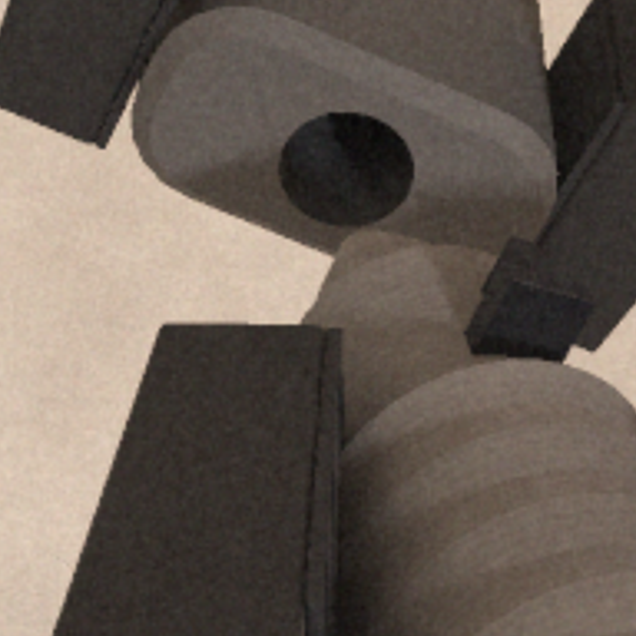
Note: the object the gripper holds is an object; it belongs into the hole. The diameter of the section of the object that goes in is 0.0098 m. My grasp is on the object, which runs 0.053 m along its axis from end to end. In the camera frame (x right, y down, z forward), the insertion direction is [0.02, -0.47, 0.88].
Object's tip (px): [365, 254]
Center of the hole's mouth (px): [346, 170]
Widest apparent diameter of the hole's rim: 136 px
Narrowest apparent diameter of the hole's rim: 114 px
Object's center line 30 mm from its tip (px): [502, 543]
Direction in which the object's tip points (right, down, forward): [-0.26, -0.43, 0.87]
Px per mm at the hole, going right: 13.6
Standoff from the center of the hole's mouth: 0.0107 m
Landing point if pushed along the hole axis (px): [369, 170]
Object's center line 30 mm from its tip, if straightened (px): [348, 571]
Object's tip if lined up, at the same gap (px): [340, 254]
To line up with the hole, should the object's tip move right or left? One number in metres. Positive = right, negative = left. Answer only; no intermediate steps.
-0.0017
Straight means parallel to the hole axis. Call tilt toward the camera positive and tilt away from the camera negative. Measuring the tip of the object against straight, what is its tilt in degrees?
-3°
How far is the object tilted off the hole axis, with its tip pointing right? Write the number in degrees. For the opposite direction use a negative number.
-16
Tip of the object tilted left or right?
Left
